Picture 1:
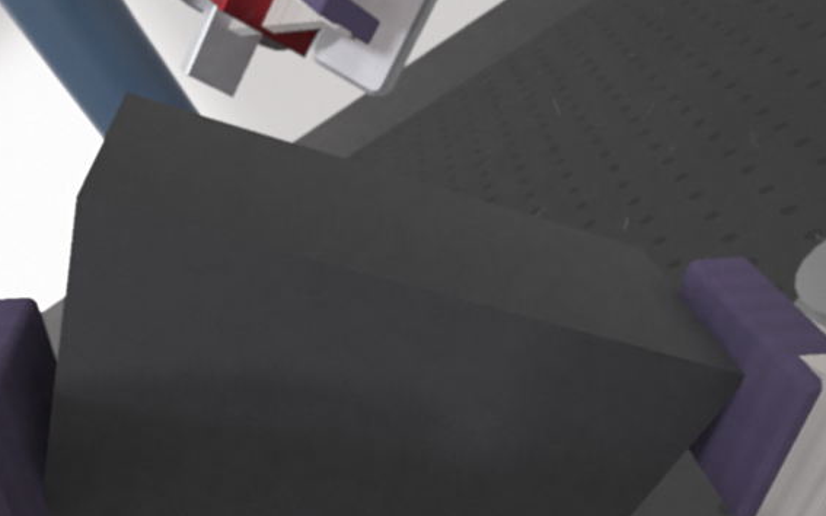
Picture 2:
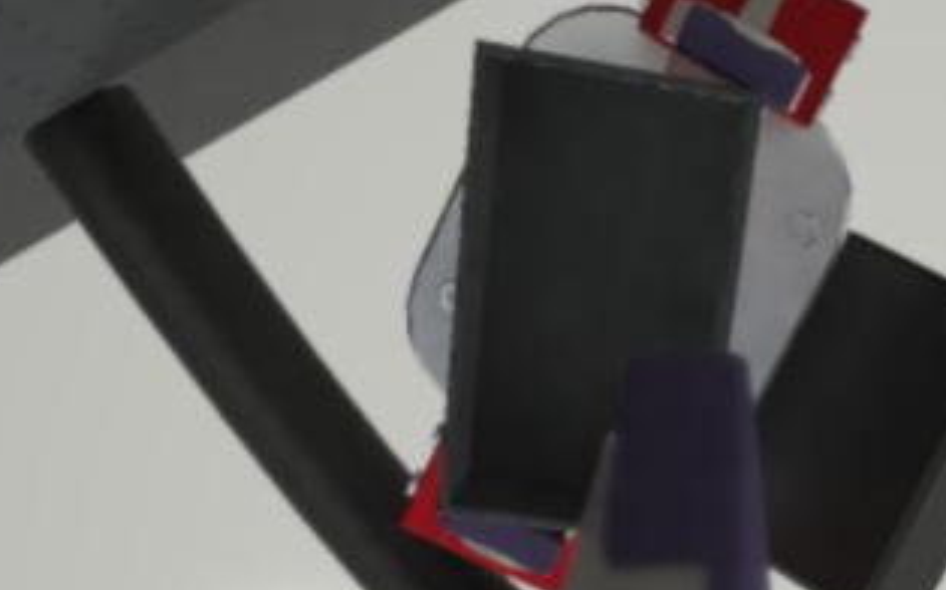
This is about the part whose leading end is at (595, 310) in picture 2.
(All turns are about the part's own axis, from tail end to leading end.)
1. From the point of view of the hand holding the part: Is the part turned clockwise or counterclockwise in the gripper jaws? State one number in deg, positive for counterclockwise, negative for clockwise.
-20

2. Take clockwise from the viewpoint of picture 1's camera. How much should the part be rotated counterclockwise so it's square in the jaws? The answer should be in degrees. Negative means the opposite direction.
20
